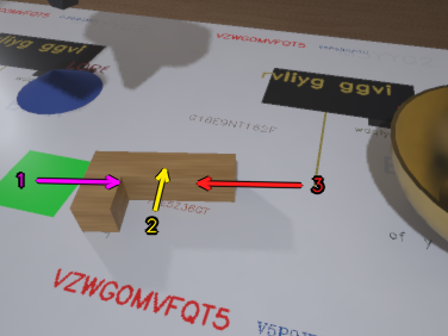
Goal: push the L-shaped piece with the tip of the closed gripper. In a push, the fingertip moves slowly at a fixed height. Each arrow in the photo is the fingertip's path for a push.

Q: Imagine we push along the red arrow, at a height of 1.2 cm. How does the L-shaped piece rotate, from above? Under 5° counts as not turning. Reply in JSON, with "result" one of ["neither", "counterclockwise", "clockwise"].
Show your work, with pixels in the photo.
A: The push goes from (300, 185) to (199, 183).
In the photo, it goes mostly left.
The center of mass is at (151, 182).
The push's line passes through the center of mass.
Pushing left, through the center of mass, slides it with almost no turn.
Answer: {"result": "neither"}
